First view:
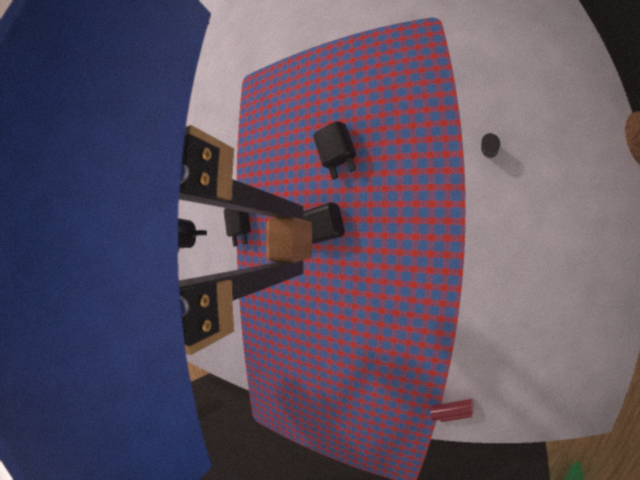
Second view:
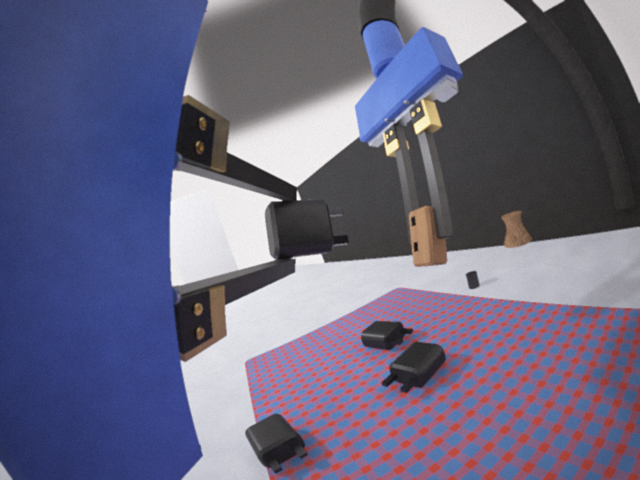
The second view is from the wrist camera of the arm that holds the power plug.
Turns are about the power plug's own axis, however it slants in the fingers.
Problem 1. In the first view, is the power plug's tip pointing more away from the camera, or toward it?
toward
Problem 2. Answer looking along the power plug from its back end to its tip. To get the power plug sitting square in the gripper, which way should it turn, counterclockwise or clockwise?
clockwise
